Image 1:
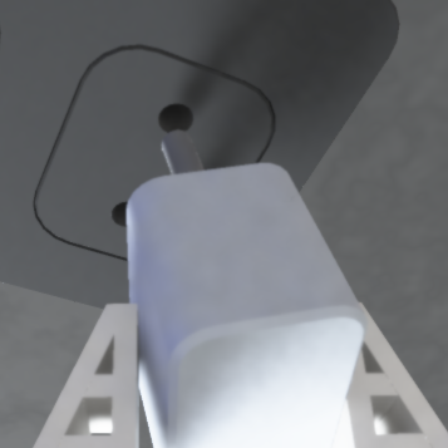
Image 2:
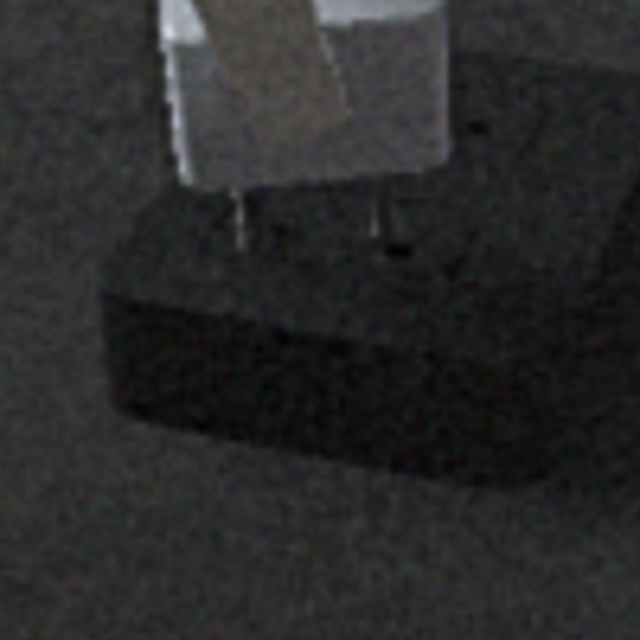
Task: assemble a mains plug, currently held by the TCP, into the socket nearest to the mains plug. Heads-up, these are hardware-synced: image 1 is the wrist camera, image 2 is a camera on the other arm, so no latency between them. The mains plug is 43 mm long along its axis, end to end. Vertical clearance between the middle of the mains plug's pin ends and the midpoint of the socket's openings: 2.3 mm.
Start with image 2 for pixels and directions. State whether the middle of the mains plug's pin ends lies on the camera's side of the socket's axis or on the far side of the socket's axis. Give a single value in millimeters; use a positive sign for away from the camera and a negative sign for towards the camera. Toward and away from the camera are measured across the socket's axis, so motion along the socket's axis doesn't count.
-3.7
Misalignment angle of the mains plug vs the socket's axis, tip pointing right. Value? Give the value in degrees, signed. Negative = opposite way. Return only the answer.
3
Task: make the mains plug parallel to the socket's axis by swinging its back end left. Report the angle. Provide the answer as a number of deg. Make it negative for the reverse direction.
-3
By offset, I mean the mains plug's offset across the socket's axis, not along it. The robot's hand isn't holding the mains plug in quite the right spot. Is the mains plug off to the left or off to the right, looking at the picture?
It's off to the left.
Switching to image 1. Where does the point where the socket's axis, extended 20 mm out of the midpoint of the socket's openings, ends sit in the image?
[156, 254]
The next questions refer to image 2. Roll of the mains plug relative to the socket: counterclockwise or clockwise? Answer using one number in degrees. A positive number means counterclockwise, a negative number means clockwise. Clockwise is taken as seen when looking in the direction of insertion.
24
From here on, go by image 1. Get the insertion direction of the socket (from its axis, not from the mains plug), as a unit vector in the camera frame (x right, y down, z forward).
[-0.05, -0.64, 0.77]
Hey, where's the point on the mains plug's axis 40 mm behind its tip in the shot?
[252, 406]
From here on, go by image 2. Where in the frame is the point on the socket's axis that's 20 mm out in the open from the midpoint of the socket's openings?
[336, 117]
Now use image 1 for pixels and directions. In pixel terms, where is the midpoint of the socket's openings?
[150, 169]
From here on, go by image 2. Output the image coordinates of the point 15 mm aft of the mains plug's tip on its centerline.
[314, 155]
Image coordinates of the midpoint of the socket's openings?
[338, 240]
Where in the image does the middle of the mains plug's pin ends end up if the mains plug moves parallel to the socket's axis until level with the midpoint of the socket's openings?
[322, 253]
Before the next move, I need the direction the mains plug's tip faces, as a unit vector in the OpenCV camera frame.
[-0.07, 0.80, 0.60]
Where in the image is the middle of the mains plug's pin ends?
[321, 239]
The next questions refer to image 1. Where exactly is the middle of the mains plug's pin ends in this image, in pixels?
[174, 190]
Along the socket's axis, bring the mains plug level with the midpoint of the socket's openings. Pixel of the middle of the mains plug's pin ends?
[173, 182]
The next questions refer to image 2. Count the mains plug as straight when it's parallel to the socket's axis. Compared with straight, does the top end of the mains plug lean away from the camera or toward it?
toward
